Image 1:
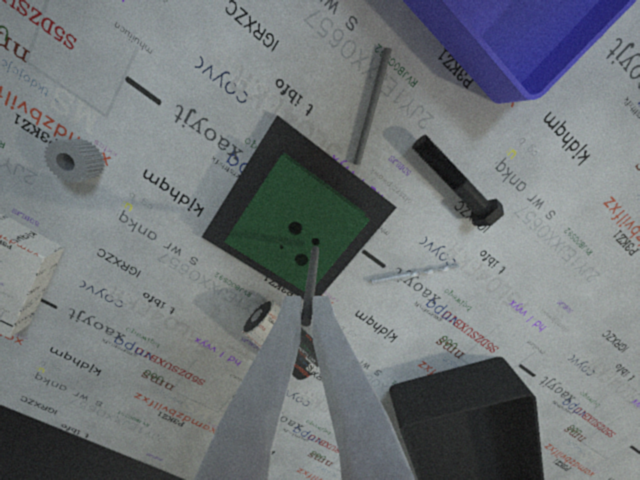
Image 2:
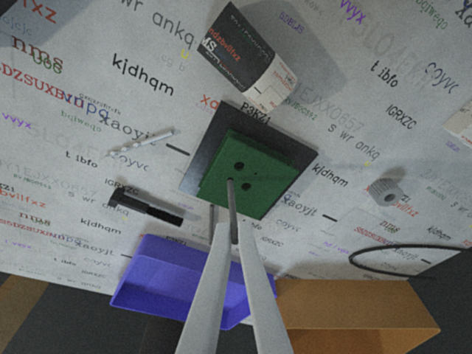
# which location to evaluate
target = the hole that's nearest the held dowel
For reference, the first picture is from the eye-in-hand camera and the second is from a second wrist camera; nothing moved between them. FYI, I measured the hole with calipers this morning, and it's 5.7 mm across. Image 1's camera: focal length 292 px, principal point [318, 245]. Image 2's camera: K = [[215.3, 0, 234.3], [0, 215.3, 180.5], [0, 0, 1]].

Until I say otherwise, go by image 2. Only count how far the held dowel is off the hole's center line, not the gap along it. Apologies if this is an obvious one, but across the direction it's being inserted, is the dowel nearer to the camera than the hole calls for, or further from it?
nearer
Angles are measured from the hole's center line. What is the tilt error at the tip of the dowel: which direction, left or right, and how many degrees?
Left, 3°
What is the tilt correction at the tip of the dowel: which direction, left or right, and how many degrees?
Right, 3°
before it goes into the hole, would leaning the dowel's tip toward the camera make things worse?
no
